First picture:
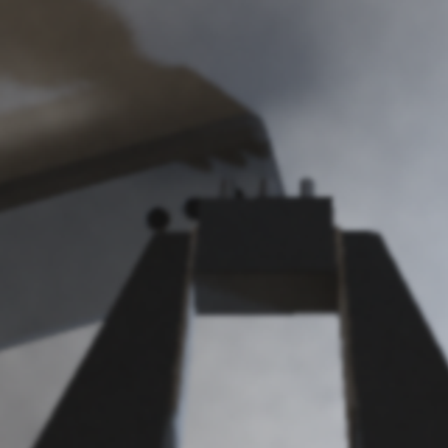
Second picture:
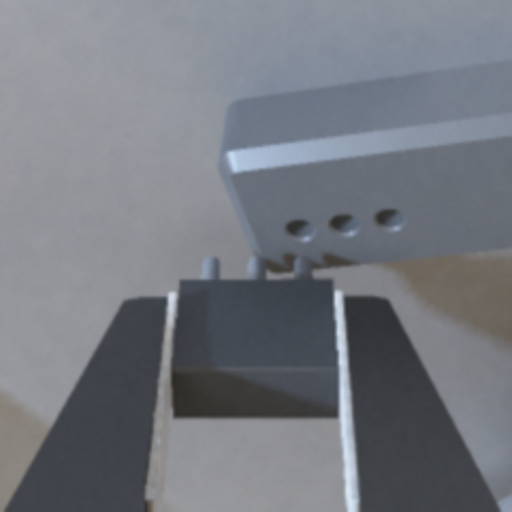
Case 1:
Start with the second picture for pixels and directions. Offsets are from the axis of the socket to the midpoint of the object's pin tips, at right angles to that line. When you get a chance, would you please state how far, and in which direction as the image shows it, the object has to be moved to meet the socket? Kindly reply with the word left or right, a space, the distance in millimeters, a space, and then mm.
right 9.2 mm
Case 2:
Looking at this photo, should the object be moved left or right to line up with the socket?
It should be moved right.
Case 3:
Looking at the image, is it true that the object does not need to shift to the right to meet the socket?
No
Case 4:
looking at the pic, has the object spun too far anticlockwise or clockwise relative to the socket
clockwise
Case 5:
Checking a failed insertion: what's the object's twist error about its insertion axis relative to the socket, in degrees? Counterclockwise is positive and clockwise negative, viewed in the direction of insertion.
-14°
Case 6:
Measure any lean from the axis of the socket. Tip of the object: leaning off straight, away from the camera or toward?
Away
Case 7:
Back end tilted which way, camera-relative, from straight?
Toward the camera.
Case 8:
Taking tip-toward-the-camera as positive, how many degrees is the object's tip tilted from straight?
-17 degrees
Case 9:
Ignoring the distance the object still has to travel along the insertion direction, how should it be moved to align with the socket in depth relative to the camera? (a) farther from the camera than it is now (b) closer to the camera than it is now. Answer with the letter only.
b
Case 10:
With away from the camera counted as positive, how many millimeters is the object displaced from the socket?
4.3 mm
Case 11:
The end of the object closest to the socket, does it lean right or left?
It leans left.
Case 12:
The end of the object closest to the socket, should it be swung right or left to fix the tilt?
It should be swung right.
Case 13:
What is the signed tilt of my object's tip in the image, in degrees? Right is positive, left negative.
-4°
